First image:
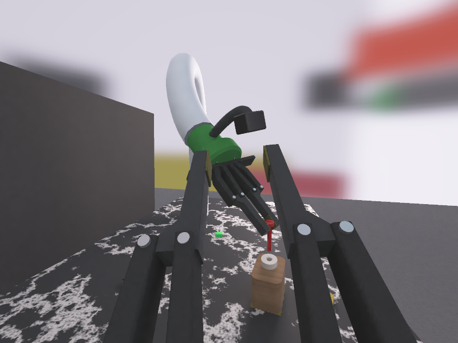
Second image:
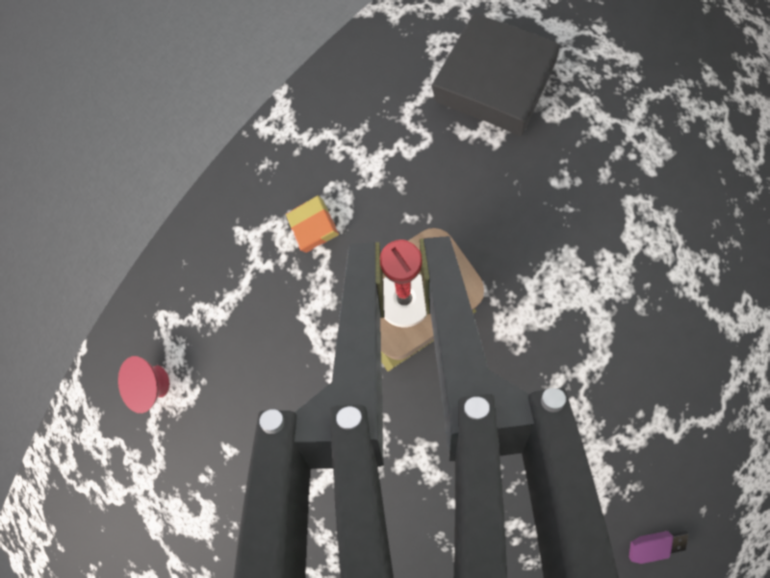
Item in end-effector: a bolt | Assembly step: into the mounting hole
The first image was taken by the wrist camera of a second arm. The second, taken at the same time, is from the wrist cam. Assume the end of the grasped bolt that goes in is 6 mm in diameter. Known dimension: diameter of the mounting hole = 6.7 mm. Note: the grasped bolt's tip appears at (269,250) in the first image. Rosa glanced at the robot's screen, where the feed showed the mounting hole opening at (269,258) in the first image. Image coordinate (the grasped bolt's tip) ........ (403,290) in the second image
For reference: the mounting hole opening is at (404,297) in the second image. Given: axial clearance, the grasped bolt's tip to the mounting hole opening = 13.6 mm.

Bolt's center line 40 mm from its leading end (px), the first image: (269,224)
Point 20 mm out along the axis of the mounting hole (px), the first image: (269,246)
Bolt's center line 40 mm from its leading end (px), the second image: (401,263)
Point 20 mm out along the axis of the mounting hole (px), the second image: (403,287)
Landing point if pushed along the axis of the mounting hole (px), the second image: (404,297)
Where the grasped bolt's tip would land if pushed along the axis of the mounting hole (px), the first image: (269,258)
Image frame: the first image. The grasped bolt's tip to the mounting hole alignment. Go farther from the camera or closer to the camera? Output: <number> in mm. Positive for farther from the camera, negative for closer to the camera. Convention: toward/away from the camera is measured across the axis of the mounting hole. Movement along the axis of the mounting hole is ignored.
0.0
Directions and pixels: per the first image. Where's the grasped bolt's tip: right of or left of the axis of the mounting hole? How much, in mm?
Right, 0.2 mm
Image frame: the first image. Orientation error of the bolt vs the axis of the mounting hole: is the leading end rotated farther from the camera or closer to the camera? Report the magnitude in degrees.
0 degrees
